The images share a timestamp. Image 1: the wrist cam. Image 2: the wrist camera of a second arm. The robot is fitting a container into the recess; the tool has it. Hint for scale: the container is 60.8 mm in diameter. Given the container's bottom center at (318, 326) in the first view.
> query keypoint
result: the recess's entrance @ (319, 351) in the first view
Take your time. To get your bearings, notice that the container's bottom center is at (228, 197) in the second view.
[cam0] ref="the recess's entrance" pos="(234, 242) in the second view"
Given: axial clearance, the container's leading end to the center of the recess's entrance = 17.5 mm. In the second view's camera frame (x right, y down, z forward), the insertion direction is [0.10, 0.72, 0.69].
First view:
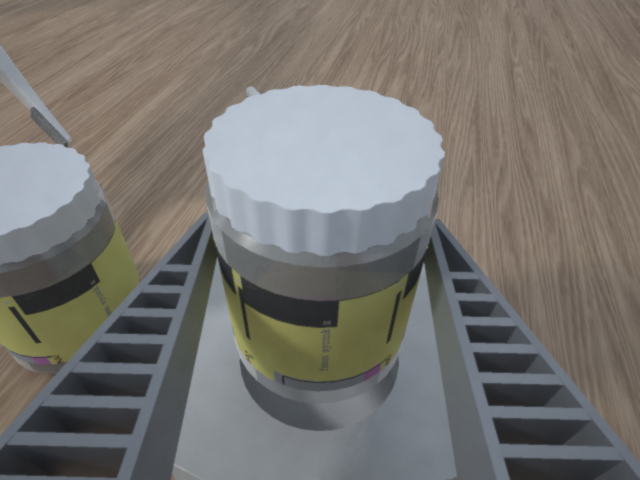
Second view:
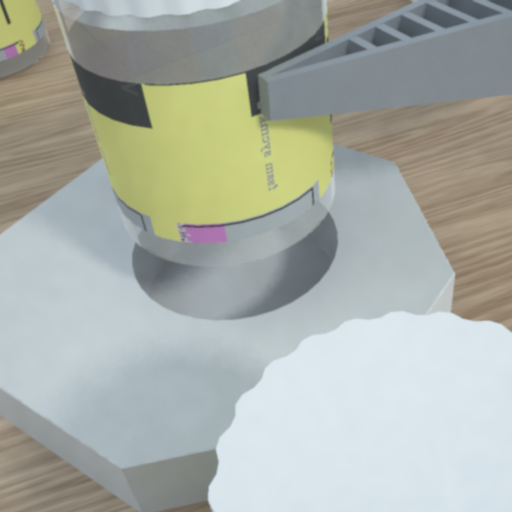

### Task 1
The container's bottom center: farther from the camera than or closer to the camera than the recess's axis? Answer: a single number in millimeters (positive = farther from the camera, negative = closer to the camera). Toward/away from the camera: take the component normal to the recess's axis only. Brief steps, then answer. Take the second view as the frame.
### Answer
The second view: bottom at (228, 197), recess at (234, 242)
The first view: bottom at (318, 326), recess at (319, 351)
Let g be the gap along the axis, d the offset away from the second view's camera, and s the offset to the right in the second view
s ≈ 0.7 mm
In the second view it looks 13.0 mm out along the axis: 0.75 g + 0.66 d = 13.0
In the first view it looks -0.6 mm across the axis (right is positive): 0.92 d - 0.4 s = -0.6
Solving: g = 17.6 mm, d = -0.3 mm
Answer: -0.3
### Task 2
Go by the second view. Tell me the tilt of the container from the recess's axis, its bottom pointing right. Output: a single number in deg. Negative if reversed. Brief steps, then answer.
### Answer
Bottom at (228, 197)
50 mm back along its center line: (199, 32)
If it were straight, that would be at (199, 32)
The difference has a component of 0.1 px right
At about 4.22 px/mm, that's 0.1 / 4.22 = 0.0 mm
Its top leans asin(0.0 / 50) = 0° that way
Answer: 0
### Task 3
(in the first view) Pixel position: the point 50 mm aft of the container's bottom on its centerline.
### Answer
(321, 225)
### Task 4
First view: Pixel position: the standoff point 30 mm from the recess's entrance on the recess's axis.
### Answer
(320, 304)
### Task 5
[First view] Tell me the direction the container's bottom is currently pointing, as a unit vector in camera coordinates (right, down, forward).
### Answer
[-0.02, 0.72, 0.69]
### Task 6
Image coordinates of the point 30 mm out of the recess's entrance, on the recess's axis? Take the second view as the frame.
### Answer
(219, 161)
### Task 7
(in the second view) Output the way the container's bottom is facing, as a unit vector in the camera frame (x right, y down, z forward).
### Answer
[0.10, 0.72, 0.69]
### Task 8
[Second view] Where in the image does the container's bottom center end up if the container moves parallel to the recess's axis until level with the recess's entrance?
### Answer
(236, 242)
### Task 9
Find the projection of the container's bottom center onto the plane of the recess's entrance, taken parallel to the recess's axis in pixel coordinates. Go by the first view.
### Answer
(318, 352)
